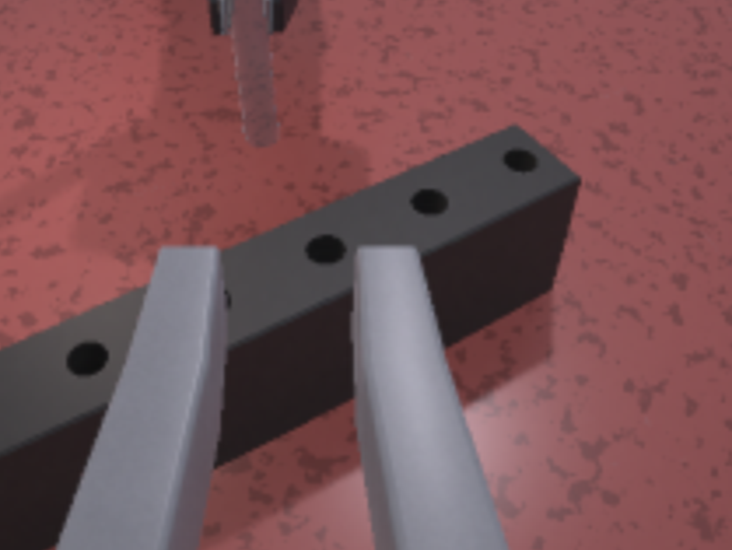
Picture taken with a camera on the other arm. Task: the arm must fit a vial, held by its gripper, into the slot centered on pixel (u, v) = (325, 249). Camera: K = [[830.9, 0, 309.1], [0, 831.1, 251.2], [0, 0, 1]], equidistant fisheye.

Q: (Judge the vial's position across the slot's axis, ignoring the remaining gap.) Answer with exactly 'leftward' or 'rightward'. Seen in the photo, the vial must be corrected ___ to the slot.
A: rightward

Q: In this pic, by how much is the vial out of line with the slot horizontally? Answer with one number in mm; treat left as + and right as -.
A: +16.1 mm

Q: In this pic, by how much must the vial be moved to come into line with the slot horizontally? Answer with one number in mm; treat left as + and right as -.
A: -16.1 mm

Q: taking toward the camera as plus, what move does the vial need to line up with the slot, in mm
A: +40.8 mm

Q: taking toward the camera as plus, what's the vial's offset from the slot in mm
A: -40.8 mm

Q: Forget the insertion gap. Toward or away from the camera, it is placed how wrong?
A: Too far away from the camera

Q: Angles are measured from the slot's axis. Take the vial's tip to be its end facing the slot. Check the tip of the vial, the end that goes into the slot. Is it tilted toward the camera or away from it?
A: Toward the camera

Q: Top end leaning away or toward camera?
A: away

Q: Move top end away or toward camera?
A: toward
